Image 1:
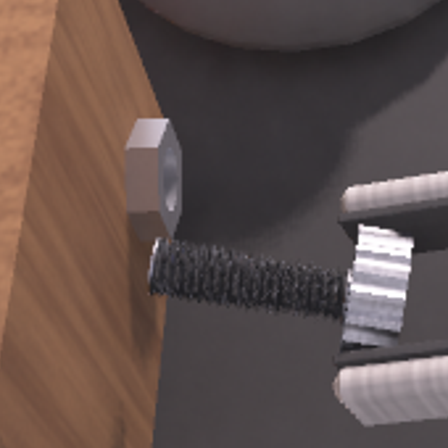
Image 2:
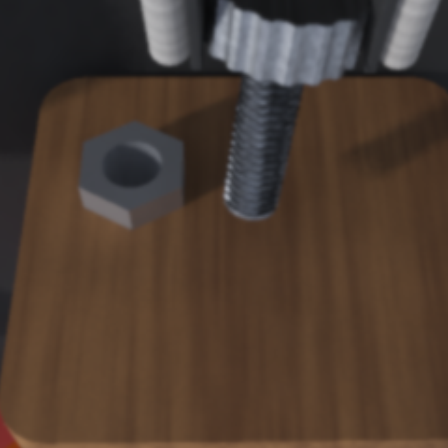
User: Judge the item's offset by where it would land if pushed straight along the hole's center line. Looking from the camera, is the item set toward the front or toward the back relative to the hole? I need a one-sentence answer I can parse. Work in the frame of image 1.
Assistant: It is set toward the front.

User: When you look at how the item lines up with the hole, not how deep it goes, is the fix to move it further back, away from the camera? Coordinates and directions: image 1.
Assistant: Yes

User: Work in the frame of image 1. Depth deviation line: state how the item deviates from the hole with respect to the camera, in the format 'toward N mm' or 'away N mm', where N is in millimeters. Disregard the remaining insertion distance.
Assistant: toward 15.4 mm

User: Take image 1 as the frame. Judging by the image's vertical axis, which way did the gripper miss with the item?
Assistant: Down

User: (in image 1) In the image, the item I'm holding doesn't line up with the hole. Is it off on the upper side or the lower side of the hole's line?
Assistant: lower

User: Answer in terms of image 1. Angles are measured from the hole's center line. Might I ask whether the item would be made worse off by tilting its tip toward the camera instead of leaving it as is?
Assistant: Yes

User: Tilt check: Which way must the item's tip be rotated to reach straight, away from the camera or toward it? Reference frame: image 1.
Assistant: The tip must be rotated 5° away from the camera.

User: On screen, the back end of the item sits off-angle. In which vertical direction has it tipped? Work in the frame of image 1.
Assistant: Down

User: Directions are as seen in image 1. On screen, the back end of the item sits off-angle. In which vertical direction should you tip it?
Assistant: Up

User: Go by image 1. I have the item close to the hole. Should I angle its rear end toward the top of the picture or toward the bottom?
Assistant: Top
